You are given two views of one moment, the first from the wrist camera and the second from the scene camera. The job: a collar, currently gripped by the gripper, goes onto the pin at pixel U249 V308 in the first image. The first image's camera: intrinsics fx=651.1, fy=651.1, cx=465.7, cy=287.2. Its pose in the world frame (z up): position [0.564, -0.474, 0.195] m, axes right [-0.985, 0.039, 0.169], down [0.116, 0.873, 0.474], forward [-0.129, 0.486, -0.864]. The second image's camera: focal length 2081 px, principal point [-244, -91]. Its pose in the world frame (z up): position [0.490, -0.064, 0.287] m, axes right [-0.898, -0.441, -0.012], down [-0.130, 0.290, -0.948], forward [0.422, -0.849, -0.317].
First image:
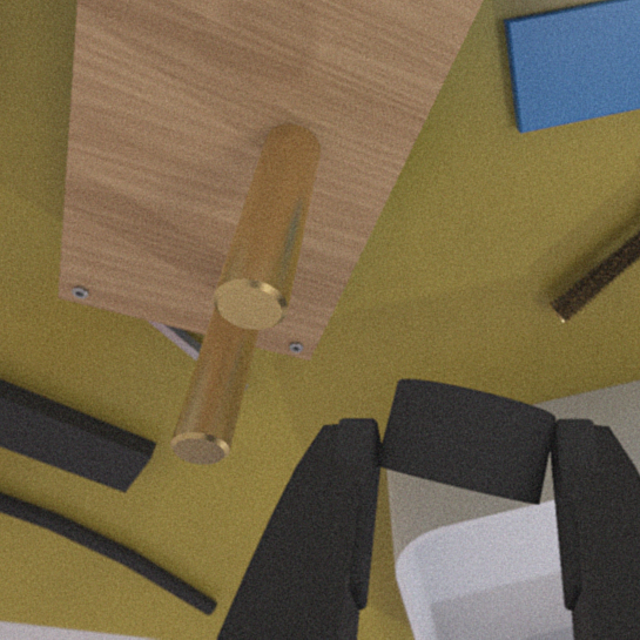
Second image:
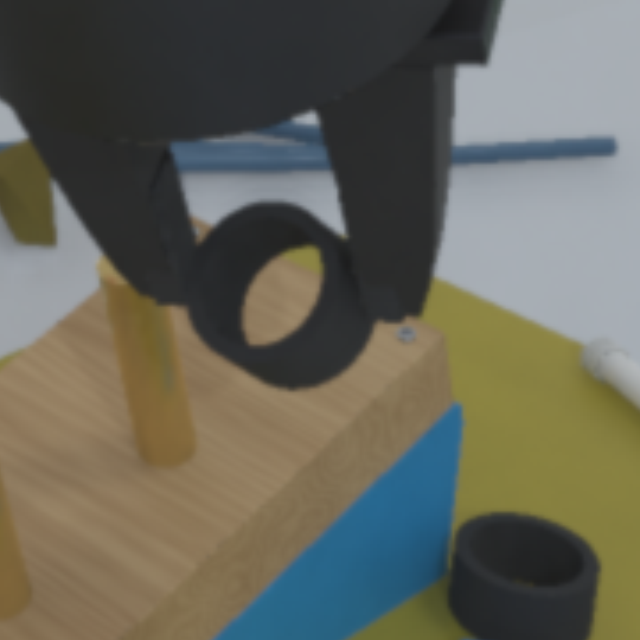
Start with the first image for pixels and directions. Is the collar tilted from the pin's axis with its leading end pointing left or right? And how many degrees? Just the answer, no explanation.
right, 10°
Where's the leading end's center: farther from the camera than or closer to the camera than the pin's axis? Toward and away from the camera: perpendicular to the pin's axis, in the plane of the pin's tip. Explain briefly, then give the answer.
The first image: leading end at [476, 399], pin at [249, 308]
The second image: leading end at [301, 309], pin at [127, 259]
Let g be the gap along the axis, d the offset away from the first image's camera, and s the offset to the right in the first image
s ≈ 40.7 mm
In the first image it looks 6.6 mm out along the axis: 0.75 g + 0.65 d - 0.16 s = 6.6
In the second image it looks -14.0 mm out along the axis: 0.77 g - 0.54 d - 0.35 s = -14.0
Solving: g = 8.0 mm, d = 10.9 mm
Final answer: farther
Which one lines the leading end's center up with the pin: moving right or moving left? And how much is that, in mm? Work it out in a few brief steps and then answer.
Leading end at [476, 399], pin at [249, 308]
Gap along the axis ≈ 8.0 mm
Pushed straight on, it lands at [474, 364]
Its miss has a component of 227.7 px right
Scale that way ≈ 5.59 px/mm
Offset = 227.7 / 5.59 = 40.7 mm
Final answer: left, 40.7 mm
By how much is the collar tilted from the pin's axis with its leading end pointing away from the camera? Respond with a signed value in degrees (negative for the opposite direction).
-32
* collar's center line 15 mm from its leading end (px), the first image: [457, 483]
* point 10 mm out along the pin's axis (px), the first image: [237, 354]
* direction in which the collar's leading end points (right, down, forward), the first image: [0.23, -0.94, 0.26]
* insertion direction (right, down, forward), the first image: [-0.04, -0.70, 0.71]
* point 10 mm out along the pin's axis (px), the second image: [119, 219]
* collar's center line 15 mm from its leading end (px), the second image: [260, 281]
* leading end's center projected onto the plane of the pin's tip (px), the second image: [307, 343]
